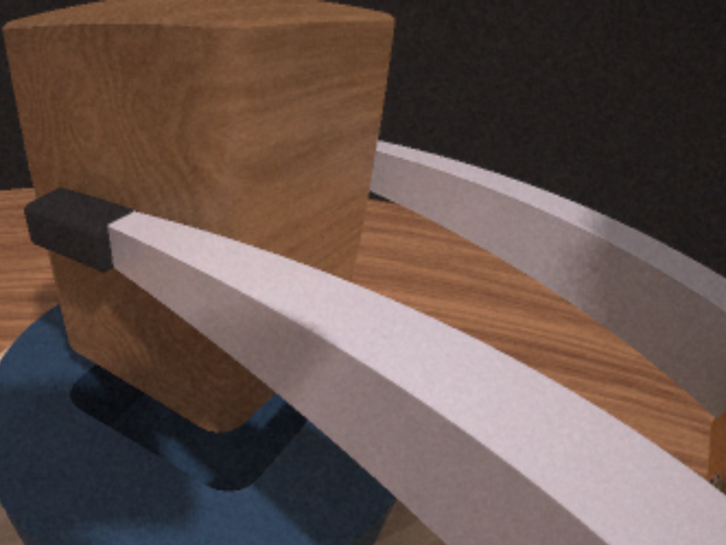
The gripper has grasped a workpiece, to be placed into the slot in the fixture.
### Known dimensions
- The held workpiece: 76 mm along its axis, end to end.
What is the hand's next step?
Roll the workpiece 3° anticlockwise, as seen from its rear end. Move the workpiece 4.7 mm nearer to the camera. Then slide it straight in.

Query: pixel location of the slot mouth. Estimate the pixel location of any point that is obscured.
(209, 376)

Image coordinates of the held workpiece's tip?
(207, 330)

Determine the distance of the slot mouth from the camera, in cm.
13.9 cm

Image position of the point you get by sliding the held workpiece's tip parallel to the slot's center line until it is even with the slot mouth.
(207, 364)

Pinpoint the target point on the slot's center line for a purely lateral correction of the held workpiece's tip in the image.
(209, 343)
